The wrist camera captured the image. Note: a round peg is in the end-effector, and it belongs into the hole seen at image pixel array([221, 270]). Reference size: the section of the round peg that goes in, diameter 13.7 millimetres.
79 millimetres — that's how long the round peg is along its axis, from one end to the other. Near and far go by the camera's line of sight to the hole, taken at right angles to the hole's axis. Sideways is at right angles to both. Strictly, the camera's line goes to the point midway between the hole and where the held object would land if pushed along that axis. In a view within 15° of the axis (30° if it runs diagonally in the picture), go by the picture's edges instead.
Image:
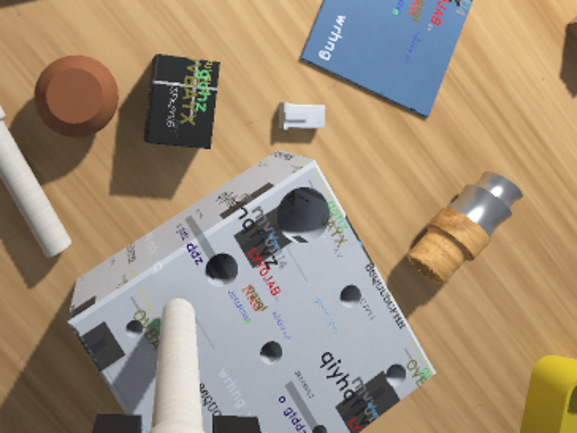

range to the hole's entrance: 19.9 cm
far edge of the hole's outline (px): [228, 285]
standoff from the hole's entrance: 7.4 mm
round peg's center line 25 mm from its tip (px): [177, 349]
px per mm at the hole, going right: 2.3
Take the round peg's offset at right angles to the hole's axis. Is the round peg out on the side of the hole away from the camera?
Yes
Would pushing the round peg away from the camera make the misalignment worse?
Yes
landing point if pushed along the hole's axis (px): [175, 306]
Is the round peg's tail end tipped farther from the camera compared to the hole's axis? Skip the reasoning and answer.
no
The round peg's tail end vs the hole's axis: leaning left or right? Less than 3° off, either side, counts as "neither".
left
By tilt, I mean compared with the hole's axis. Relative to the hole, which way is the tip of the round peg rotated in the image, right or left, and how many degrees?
Right, 8 degrees
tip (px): [178, 315]
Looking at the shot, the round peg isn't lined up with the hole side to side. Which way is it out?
Left
